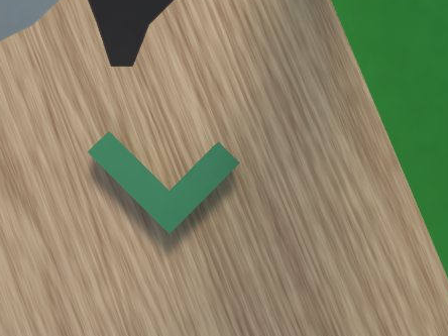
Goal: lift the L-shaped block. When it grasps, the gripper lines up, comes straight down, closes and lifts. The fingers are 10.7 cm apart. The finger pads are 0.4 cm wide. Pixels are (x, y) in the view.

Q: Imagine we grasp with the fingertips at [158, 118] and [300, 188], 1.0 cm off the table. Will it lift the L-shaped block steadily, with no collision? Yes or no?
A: No
